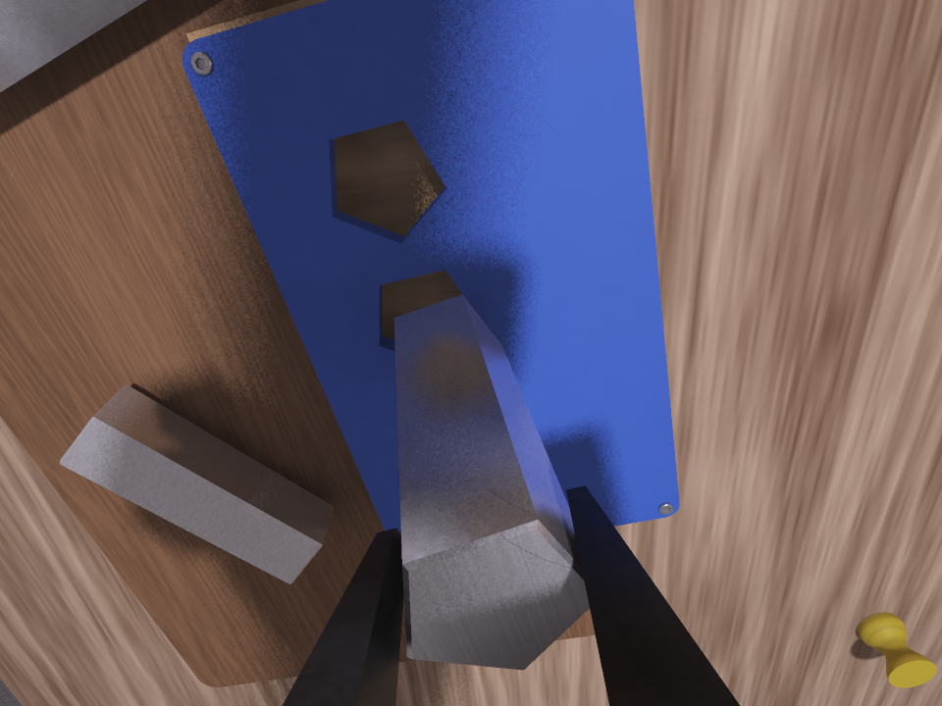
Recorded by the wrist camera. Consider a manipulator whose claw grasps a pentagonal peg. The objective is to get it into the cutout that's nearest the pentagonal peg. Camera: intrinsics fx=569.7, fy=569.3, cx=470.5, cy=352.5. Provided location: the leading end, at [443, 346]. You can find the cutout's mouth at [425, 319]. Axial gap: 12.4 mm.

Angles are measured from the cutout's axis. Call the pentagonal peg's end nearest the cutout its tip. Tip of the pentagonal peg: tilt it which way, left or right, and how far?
7° to the right
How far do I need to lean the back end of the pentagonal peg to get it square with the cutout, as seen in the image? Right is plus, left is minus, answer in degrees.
-7°
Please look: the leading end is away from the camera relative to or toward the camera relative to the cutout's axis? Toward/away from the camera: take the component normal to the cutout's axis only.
Away
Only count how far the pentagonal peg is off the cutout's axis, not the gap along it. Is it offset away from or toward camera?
Away
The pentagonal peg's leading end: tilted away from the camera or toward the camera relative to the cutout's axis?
Away
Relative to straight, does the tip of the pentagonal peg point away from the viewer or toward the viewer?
away
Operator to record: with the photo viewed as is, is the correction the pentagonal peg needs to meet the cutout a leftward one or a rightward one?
Leftward
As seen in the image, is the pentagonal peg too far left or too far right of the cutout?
Too far right
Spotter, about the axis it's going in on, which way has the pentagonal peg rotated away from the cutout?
Counterclockwise
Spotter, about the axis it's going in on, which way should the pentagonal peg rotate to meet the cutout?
Clockwise
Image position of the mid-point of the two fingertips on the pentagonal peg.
[483, 518]
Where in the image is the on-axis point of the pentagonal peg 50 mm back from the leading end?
[463, 442]
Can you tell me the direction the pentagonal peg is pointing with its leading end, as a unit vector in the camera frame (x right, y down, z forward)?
[-0.13, -0.45, 0.88]
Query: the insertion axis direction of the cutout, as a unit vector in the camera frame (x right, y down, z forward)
[0.00, -0.48, 0.88]
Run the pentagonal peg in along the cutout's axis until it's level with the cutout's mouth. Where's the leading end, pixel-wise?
[445, 328]
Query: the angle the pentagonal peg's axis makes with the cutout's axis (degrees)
8°
